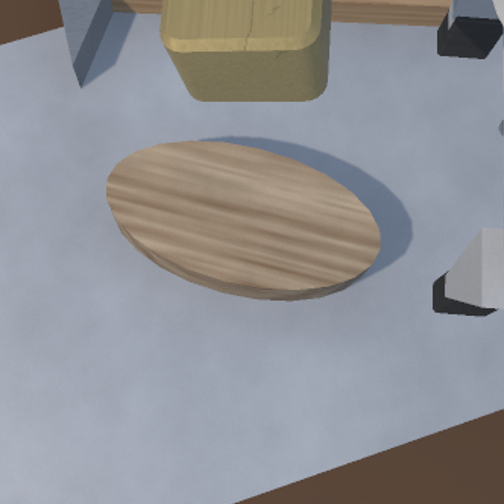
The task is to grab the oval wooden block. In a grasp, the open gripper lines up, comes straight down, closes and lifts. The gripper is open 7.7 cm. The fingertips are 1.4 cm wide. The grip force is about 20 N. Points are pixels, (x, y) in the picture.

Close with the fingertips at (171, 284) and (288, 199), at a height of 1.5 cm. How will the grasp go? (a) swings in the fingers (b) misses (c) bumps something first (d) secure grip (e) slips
c
